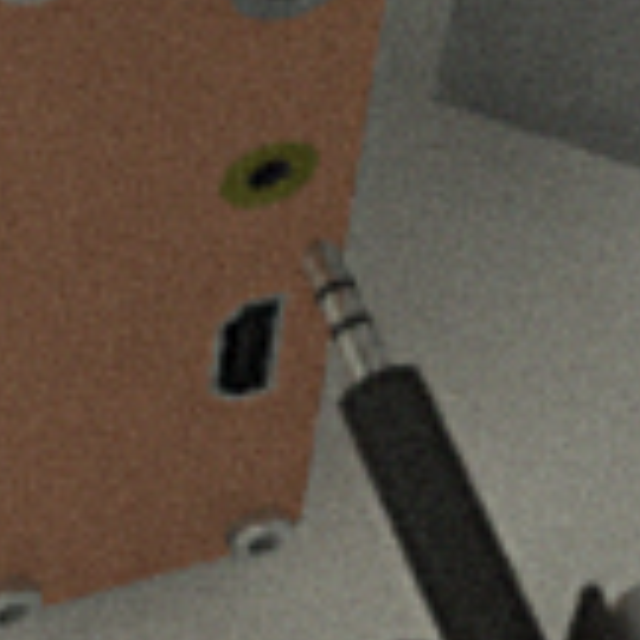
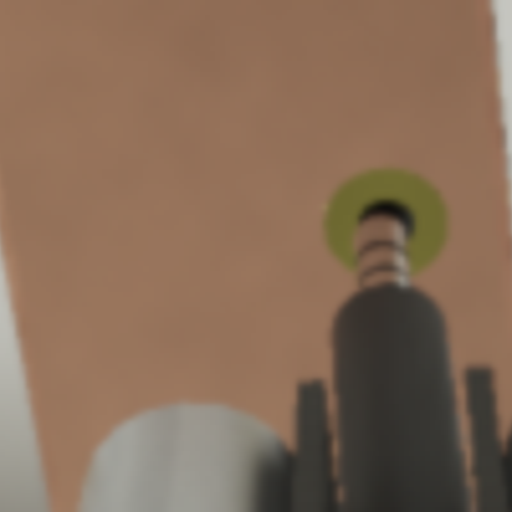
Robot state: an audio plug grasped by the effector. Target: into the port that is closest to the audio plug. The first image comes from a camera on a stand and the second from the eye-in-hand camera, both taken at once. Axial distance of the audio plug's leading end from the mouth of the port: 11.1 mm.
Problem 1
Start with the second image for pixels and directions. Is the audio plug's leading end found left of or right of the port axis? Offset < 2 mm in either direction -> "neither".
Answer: neither
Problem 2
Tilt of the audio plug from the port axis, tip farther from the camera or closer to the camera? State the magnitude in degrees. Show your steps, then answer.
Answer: If it were straight, the audio plug would be seen about 25° from end-on
It's seen about 26° from end-on
Its tail end leans 26 - 25 = 1° farther from the camera, so its tip points closer to the camera
Answer: closer, 1°
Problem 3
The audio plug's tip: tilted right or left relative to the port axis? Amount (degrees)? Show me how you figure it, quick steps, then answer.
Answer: Tip at (379, 236)
30 mm back along its center line: (402, 466)
If it were straight, that would be at (393, 463)
The difference has a component of 8.1 px right
At about 17.61 px/mm, that's 8.1 / 17.61 = 0.5 mm
Its tail end leans asin(0.5 / 30) = 1° that way, so its tip points left
Answer: left, 1°
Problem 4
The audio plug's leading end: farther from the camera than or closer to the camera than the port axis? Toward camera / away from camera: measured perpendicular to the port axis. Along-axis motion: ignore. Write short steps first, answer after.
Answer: The second image: tip at (379, 236), port at (386, 224)
The first image: tip at (316, 249), port at (269, 174)
Let g be the gap along the axis, d the offset away from the second image's camera, and s the offset to the right in the second image
s ≈ -0.5 mm
In the second image it looks 0.7 mm out along the axis: 0.43 g + 0.9 d = 0.7
In the first image it looks 7.1 mm out along the axis: 0.85 g + 0.5 d + 0.19 s = 7.1
Solving: g = 11.1 mm, d = -4.5 mm
Answer: closer
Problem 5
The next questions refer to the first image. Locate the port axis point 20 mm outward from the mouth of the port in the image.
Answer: (353, 368)
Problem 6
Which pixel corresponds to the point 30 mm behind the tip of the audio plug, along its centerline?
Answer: (460, 567)
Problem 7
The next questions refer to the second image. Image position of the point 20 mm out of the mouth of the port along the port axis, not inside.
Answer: (395, 355)
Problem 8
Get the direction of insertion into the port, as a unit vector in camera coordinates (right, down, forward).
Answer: [-0.08, -0.45, 0.89]
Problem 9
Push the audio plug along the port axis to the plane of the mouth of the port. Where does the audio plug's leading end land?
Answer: (375, 169)
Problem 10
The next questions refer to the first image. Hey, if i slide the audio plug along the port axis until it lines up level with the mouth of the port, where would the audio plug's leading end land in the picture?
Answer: (269, 143)
